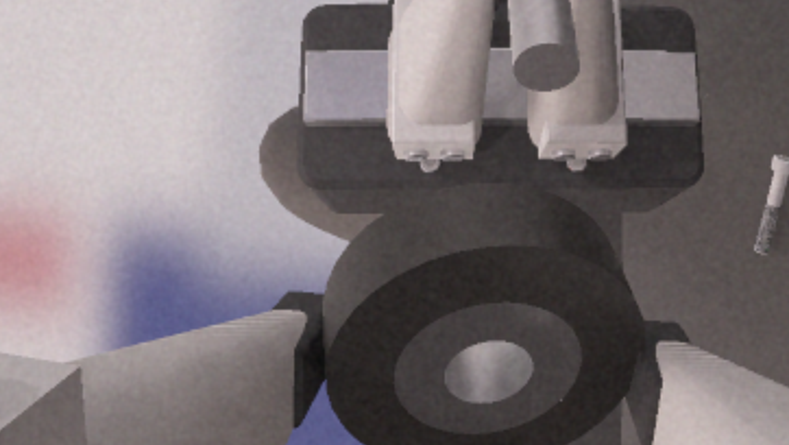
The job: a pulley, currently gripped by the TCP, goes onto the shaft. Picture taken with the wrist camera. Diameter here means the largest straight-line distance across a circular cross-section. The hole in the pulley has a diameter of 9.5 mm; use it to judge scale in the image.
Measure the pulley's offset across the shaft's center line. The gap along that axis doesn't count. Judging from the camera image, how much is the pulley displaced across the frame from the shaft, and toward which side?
10.8 mm toward the left
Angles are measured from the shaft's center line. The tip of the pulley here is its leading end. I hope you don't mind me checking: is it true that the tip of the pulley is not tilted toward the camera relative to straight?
Yes
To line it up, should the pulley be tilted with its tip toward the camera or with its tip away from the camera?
Tilt it 16° with its tip toward the camera.
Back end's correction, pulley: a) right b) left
b
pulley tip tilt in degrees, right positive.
-9
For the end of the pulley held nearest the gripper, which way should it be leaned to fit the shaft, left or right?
left
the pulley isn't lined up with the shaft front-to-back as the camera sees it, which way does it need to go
forward, toward the camera
